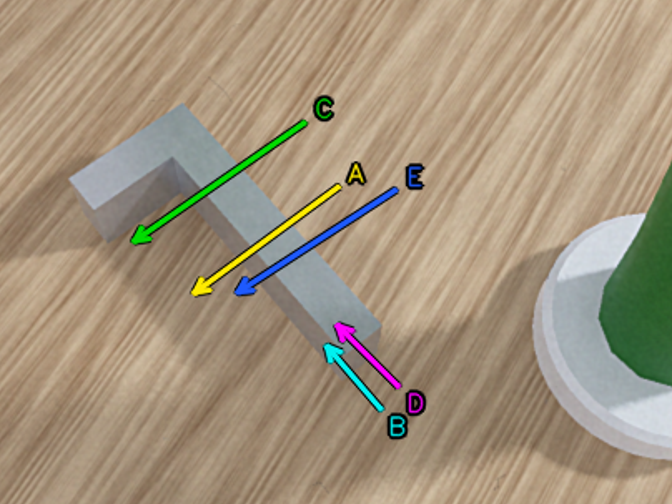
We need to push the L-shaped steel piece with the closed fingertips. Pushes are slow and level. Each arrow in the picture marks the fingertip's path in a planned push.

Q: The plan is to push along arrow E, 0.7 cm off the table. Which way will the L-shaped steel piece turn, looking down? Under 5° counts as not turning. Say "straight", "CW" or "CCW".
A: CW
